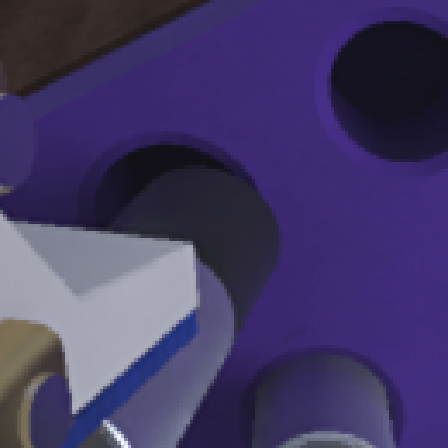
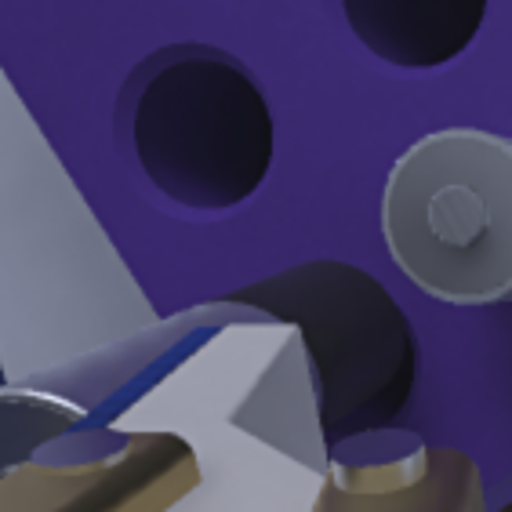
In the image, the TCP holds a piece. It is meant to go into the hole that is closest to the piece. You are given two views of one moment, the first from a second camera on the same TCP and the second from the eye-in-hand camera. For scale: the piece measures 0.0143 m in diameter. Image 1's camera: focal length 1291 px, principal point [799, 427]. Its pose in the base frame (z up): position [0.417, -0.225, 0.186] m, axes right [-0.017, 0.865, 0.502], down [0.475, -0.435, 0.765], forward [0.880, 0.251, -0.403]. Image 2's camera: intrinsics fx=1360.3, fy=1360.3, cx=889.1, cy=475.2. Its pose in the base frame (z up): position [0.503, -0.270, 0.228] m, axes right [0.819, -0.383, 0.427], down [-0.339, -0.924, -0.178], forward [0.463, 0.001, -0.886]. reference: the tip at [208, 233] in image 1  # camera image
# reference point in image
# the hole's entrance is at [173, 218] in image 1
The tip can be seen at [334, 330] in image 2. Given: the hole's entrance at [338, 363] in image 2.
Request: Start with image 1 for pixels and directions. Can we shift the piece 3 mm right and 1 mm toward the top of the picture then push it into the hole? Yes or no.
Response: No. That move goes the wrong way. Swing the piece's tail end 11 degrees right and 5 degrees toward the top of the picture, pivoting on its tip. Move the piece 3 mm left and 1 mm toward the top of the picture. Then push it straight in.
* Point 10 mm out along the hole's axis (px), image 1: [164, 243]
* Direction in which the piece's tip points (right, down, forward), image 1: [-0.15, -0.47, 0.87]
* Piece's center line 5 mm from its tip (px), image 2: [313, 342]
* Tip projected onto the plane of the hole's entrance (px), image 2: [345, 330]
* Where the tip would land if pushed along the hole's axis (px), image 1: [210, 228]

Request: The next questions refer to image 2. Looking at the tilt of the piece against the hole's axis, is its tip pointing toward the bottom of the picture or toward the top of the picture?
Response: Up

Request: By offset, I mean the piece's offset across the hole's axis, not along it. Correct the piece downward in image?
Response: Yes

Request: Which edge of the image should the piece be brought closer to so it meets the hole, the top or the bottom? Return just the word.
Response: bottom
